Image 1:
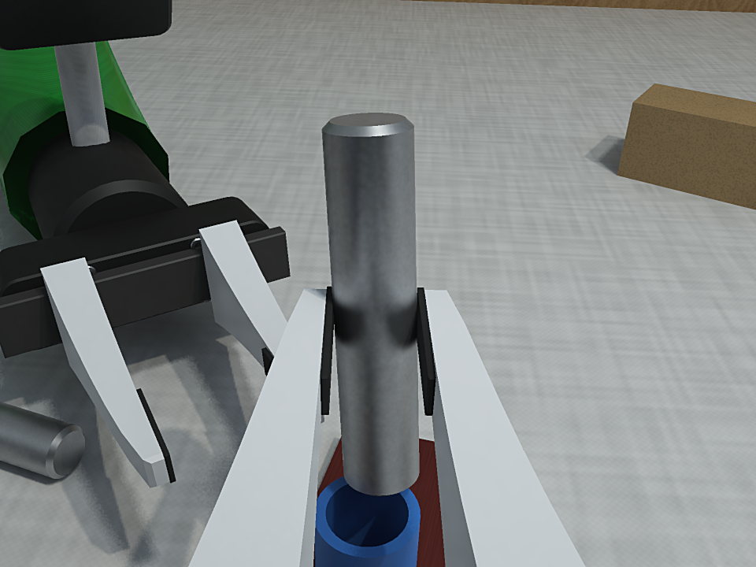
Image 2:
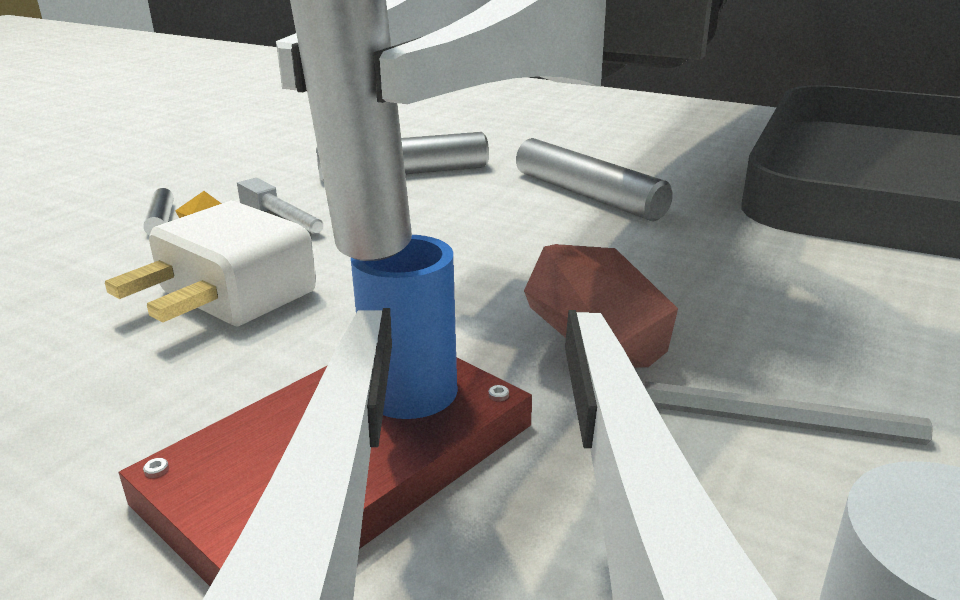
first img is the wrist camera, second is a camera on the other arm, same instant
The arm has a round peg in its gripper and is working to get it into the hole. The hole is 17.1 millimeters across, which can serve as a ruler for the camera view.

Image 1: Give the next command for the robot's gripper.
Swing the round peg's rear end 4° right and 10° towards the camera, pivoting on its bottom. Shift the round peg 2.8 mm left and 5.7 mm towards the camera. Then push it straight in.
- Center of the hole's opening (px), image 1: [367, 512]
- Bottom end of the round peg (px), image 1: [381, 476]
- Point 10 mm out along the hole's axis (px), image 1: [368, 477]
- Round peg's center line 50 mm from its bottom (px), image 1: [372, 250]
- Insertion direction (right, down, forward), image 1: [-0.02, 0.84, 0.54]
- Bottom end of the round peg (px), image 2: [374, 242]
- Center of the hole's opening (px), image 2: [402, 254]
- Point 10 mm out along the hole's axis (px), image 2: [399, 210]
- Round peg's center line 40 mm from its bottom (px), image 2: [346, 52]
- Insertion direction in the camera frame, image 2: [0.01, 0.88, 0.48]
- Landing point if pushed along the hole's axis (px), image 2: [375, 262]
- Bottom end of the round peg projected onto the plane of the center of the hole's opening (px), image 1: [381, 490]
